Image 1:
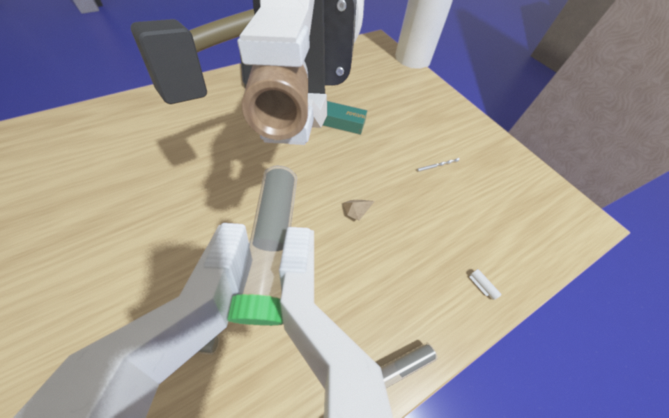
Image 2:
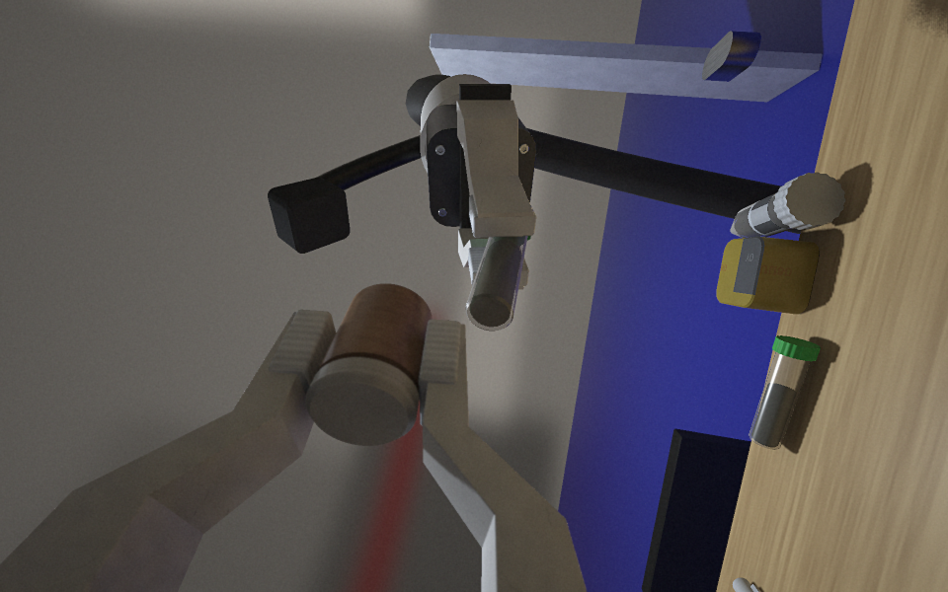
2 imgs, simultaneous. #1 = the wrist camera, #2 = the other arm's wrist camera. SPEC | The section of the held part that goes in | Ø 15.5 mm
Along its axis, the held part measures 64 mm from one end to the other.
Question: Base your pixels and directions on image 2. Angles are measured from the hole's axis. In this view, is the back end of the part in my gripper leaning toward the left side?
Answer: No

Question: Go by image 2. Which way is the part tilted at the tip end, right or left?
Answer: Left

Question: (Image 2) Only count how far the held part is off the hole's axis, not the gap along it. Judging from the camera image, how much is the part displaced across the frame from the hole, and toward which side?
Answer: 29.8 mm toward the right

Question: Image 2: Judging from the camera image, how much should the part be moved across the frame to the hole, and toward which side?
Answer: 29.8 mm toward the left

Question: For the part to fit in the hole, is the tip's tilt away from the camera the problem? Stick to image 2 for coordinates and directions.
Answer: Yes
